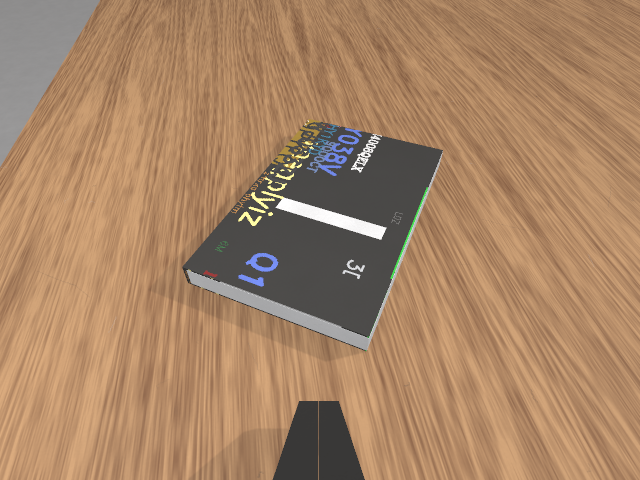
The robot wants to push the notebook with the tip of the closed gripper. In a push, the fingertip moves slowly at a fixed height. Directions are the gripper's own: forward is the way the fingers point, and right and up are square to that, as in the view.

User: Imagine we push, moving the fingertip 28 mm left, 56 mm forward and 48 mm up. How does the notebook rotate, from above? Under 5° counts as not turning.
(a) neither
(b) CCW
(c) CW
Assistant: c

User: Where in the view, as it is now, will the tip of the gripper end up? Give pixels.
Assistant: (258, 256)

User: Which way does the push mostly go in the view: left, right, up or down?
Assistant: up

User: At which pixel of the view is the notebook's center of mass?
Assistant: (331, 208)

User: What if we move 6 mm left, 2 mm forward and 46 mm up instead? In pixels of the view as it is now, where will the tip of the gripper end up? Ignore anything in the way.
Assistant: (302, 285)

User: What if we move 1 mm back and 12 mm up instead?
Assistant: (318, 384)

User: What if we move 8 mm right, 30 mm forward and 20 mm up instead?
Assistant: (339, 332)

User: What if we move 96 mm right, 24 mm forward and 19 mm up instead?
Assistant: (561, 341)
